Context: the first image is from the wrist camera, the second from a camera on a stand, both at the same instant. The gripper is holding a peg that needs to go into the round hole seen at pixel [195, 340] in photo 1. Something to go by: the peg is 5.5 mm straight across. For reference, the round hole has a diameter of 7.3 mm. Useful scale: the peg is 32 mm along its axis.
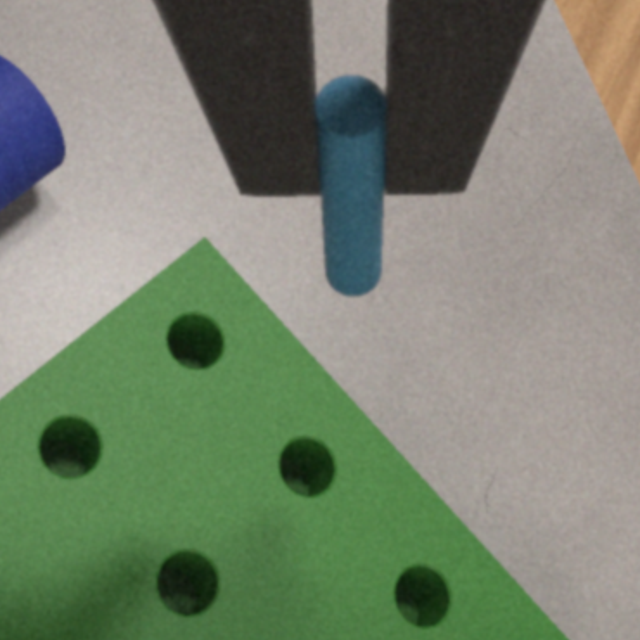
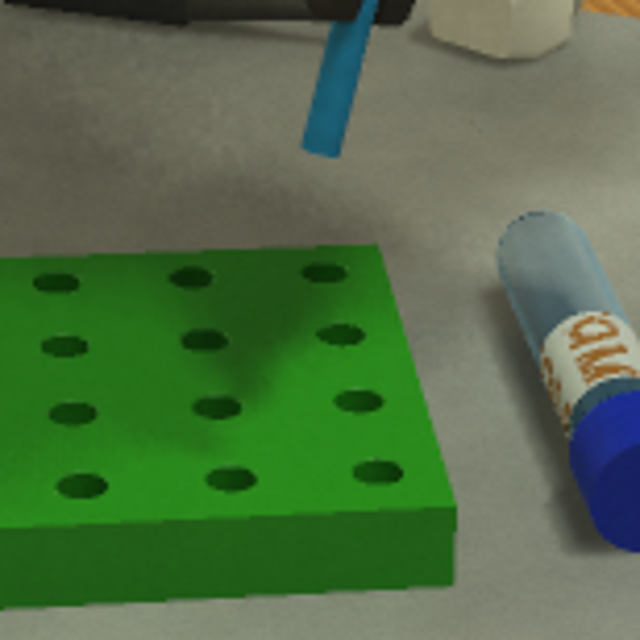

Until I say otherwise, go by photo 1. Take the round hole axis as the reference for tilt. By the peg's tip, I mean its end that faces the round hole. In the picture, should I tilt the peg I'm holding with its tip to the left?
Yes

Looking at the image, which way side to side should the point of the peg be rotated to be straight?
Left

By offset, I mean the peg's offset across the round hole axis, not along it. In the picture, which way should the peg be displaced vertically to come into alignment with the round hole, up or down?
Up

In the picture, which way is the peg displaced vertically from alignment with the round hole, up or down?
Down

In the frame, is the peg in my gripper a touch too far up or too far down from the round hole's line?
down

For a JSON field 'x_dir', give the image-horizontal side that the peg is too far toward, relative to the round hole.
right
